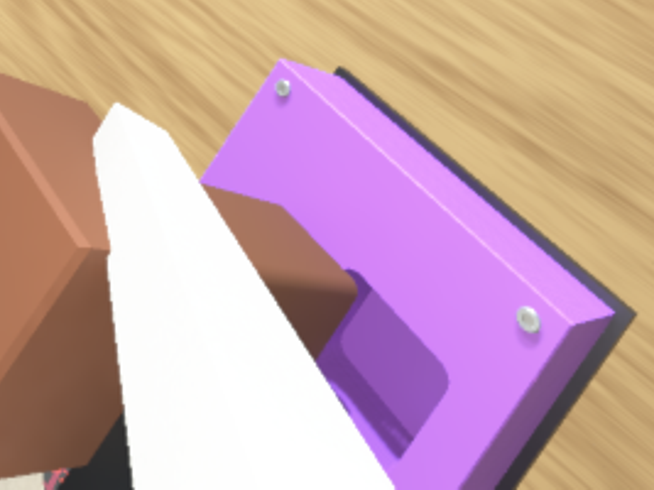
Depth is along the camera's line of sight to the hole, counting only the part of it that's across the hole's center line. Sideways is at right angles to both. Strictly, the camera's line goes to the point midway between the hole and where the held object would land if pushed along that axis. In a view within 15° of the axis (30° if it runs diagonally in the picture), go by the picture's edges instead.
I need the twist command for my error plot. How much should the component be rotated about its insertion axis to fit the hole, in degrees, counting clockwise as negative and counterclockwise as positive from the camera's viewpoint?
-2°

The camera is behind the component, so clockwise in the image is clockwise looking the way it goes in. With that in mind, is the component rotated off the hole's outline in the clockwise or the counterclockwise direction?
It's rotated off in the counterclockwise direction.

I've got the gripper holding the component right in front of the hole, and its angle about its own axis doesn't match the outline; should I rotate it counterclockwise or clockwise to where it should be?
Rotate it 2° clockwise.

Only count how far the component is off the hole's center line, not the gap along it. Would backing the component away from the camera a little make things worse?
Yes

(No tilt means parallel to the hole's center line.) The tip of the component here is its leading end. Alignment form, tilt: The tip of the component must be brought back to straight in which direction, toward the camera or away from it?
The tip must be brought back 5° toward the camera.

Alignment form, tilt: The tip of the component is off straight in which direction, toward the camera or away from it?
The tip is off straight by 5° away from the camera.

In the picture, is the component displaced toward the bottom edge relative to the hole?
No

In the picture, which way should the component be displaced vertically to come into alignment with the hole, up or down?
Down

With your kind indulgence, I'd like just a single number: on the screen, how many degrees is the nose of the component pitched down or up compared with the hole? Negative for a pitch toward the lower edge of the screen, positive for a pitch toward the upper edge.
-3°

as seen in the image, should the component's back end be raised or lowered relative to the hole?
it should be lowered.

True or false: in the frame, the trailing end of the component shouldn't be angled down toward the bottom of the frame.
False
